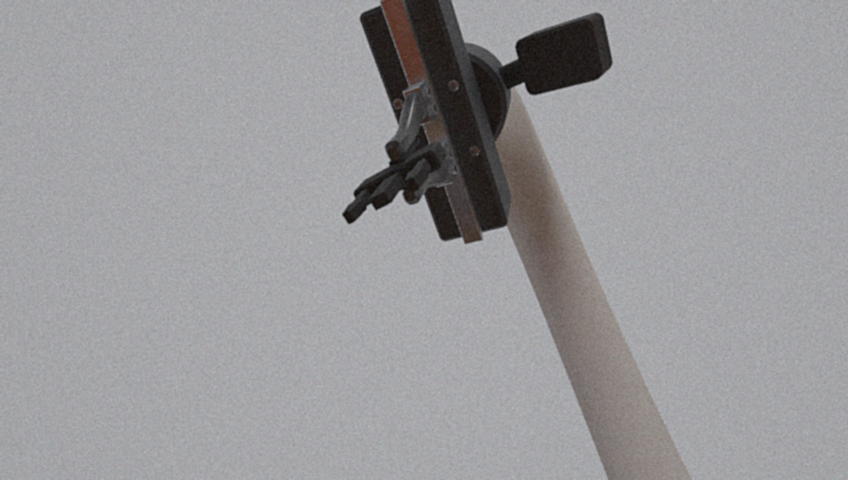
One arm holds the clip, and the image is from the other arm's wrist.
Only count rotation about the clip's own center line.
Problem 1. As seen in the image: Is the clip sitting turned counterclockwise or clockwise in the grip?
Counterclockwise
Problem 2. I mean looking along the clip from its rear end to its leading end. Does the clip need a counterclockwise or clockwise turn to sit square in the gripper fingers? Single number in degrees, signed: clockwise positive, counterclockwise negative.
-11
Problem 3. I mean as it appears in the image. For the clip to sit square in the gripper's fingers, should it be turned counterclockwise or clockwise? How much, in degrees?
11° clockwise
